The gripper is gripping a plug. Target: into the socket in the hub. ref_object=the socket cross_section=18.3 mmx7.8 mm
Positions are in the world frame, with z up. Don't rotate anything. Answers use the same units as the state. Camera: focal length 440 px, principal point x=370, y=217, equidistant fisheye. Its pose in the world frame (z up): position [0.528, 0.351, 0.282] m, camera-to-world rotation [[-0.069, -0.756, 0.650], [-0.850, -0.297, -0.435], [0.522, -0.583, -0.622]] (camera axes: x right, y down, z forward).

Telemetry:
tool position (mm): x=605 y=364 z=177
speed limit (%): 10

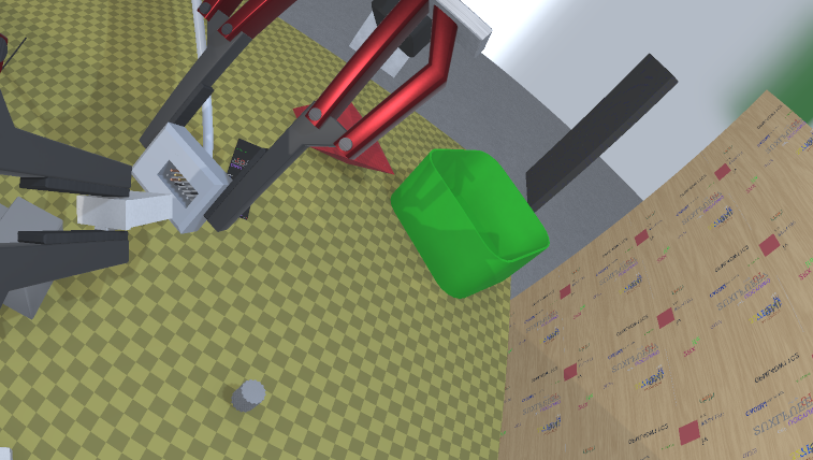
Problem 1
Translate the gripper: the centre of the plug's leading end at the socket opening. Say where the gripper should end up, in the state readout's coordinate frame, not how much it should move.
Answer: x=627 y=357 z=166

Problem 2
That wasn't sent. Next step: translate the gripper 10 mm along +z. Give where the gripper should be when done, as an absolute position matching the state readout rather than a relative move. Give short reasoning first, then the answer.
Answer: Now at x=605 y=364 z=177
Move by x=0 y=0 z=10
x: 605 + 0 = 605
y: 364 + 0 = 364
z: 177 + 10 = 187
Answer: x=605 y=364 z=187

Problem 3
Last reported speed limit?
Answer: 10%
